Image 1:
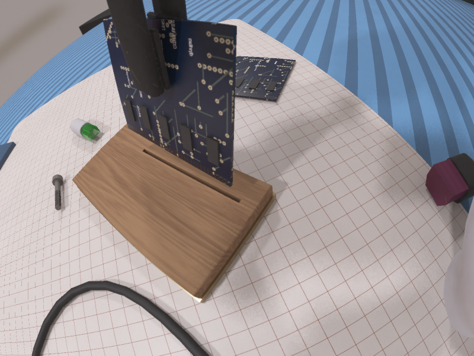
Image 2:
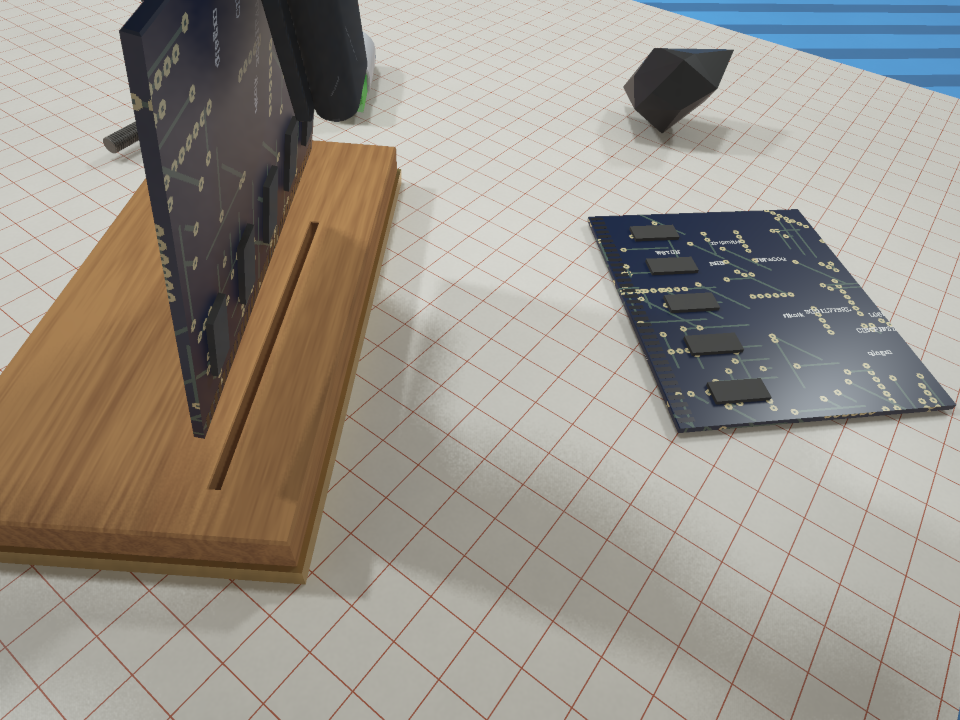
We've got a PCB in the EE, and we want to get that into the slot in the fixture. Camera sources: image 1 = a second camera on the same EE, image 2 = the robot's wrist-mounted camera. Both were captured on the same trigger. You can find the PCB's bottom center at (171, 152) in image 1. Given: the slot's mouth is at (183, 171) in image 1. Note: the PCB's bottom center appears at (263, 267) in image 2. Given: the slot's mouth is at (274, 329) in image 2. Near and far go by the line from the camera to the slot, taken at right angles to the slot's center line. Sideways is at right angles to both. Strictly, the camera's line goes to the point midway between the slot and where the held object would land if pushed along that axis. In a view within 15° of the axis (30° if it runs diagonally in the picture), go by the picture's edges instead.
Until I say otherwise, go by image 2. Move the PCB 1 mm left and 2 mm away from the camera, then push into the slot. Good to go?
Not yet. That move goes the wrong way. Swing the PCB's top 9 degrees left and 10 degrees away from the camera, pivoting on its bottom. Shift the PCB 1 mm left and 2 mm toward the camera. Then push it straight in.
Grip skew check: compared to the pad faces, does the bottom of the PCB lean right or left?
left
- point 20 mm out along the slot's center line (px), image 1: (169, 146)
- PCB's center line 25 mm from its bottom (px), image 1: (162, 108)
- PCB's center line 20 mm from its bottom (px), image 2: (263, 183)
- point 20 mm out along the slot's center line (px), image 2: (254, 250)
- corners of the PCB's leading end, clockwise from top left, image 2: (302, 152), (310, 154), (208, 430), (197, 428)
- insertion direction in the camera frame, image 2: [-0.06, 0.67, 0.74]
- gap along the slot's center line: 15 mm
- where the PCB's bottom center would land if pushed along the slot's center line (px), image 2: (277, 323)
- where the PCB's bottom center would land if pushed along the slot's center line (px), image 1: (181, 169)
